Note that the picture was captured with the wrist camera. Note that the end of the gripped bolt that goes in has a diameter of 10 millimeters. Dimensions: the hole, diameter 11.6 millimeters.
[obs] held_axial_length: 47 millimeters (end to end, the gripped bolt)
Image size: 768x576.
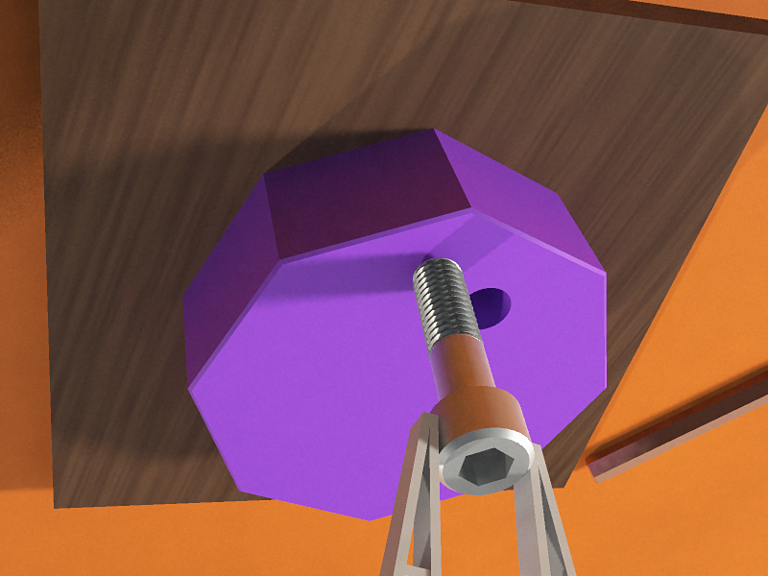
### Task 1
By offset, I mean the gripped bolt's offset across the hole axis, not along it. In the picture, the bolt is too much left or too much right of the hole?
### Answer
Too much left

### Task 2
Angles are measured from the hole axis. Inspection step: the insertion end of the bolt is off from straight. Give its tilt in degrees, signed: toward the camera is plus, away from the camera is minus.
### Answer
-4°

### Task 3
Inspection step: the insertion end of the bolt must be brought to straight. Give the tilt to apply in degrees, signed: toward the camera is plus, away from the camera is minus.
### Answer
4°

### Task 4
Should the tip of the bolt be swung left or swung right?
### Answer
It should be swung left.

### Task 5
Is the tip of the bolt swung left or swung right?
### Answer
It's swung right.

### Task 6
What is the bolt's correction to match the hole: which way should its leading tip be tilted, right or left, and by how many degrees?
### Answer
Left, 4 degrees

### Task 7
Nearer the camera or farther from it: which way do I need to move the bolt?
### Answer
Farther from it.

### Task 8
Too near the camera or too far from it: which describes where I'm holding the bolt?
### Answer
Too near the camera.

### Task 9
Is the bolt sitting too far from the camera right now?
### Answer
No
